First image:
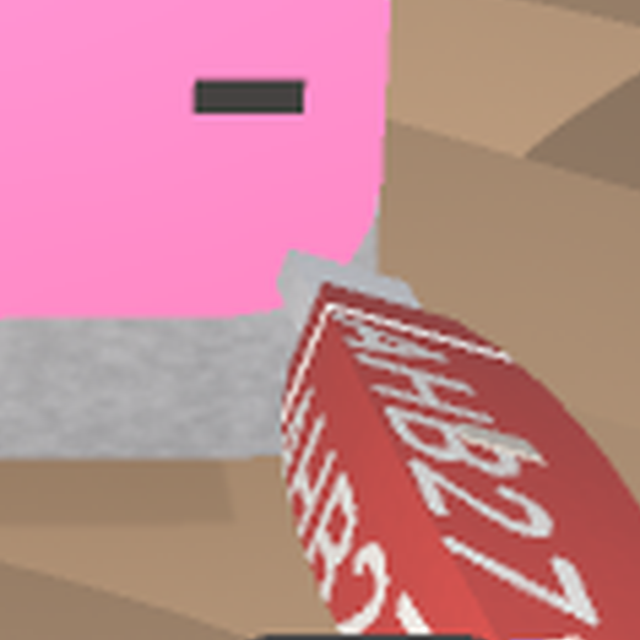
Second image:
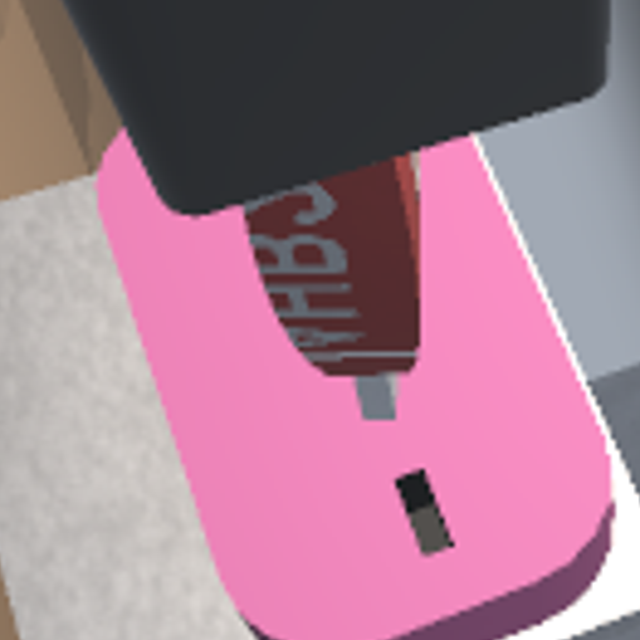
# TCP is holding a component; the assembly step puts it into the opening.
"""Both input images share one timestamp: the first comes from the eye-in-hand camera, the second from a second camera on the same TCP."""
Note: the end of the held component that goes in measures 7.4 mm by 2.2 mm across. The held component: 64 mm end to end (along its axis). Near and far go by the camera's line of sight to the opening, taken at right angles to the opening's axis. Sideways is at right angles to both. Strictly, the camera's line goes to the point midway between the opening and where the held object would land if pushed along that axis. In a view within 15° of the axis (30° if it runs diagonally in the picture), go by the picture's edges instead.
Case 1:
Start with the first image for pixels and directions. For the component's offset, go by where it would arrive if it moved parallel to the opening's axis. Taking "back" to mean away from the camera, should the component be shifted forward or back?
forward

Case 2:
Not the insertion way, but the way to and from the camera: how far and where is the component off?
0.7 mm too far from the camera

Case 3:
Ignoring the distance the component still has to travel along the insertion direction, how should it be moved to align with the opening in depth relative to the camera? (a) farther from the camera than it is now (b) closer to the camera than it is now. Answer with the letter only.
b

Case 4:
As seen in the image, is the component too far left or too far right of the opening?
Too far right

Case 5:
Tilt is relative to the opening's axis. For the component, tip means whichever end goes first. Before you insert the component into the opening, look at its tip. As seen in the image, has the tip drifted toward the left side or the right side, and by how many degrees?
The left side, 3.3 degrees

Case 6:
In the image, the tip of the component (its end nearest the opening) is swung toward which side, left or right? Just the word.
left

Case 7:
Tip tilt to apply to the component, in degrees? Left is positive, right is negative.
-3.3°

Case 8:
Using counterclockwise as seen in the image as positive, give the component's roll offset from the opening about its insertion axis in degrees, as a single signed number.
-18.9

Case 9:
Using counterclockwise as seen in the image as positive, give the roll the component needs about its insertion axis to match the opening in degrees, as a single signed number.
18.9
